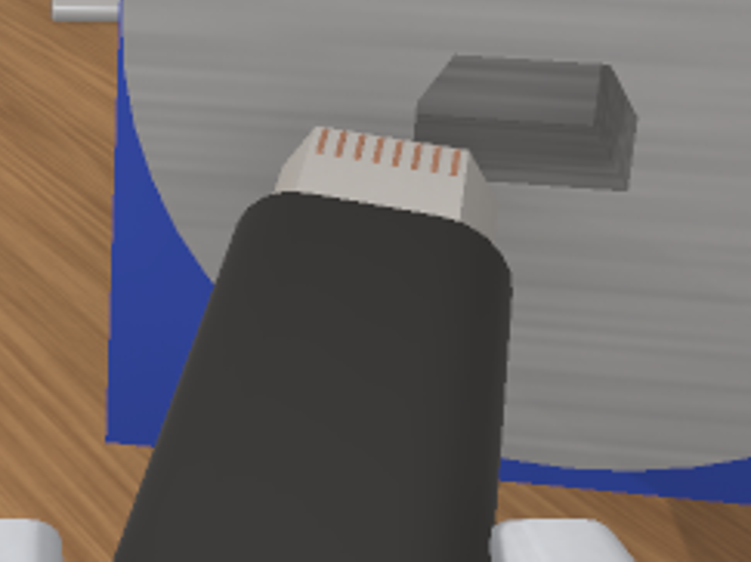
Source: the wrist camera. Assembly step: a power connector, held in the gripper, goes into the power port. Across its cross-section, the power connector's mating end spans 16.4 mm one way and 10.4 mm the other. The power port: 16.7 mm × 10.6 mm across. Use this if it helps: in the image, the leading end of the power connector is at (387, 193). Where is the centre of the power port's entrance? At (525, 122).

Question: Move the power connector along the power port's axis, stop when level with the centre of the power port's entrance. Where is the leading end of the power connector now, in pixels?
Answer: (384, 178)
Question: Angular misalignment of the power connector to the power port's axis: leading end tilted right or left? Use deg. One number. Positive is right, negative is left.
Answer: +14
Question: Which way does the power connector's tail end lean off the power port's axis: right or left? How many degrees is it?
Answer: left, 14 degrees
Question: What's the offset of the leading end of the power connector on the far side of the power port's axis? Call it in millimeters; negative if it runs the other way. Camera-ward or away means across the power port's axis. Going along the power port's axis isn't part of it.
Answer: +1.8
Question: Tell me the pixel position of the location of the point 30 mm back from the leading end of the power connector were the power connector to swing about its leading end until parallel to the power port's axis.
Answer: (442, 453)
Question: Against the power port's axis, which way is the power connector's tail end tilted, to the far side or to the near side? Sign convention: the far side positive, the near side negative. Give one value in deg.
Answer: +1
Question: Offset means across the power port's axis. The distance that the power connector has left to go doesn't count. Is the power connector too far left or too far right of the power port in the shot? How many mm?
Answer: Left, 11.6 mm
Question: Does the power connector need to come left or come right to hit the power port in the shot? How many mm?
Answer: Right, 11.6 mm
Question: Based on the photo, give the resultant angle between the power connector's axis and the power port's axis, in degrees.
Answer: 14 degrees
